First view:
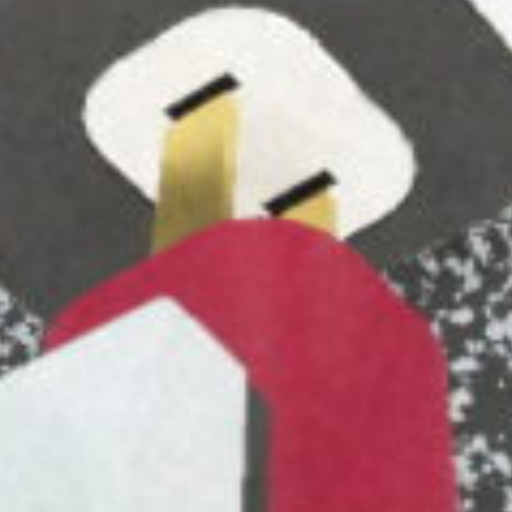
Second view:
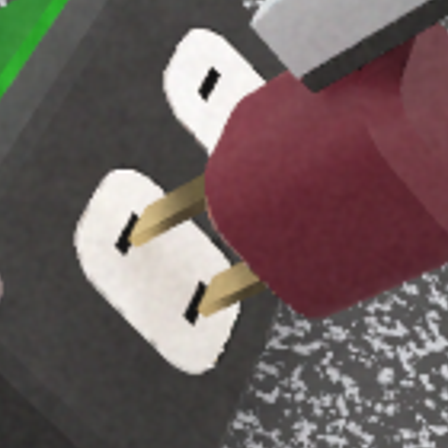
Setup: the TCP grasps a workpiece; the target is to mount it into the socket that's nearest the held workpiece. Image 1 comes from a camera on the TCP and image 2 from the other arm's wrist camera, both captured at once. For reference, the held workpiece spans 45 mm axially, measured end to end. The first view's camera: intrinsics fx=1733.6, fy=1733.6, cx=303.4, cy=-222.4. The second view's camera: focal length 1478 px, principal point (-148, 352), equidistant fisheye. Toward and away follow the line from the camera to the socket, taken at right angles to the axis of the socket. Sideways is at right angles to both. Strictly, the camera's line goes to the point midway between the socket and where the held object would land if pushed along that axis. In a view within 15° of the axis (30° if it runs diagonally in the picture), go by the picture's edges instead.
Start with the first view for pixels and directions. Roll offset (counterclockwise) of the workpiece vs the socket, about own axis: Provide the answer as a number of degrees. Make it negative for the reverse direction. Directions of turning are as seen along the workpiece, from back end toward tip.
0

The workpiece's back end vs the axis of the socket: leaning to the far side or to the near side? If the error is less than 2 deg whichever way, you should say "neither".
neither

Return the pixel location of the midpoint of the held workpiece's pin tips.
(251, 162)

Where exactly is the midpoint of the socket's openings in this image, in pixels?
(251, 146)

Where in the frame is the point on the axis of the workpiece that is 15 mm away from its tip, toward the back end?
(246, 309)

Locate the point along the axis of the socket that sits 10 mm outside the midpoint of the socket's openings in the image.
(248, 239)

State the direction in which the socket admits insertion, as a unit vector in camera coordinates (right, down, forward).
[0.00, -0.51, 0.86]

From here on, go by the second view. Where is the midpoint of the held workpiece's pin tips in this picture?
(173, 263)

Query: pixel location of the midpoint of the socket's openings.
(163, 268)

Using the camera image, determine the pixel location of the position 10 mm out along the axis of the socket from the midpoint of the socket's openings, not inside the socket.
(218, 240)

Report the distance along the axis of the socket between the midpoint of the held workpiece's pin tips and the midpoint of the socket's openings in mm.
1.9 mm

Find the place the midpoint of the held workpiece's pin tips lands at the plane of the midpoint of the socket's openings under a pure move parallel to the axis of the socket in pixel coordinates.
(163, 268)

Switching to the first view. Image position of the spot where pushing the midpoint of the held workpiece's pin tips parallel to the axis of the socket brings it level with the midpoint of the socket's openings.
(252, 146)
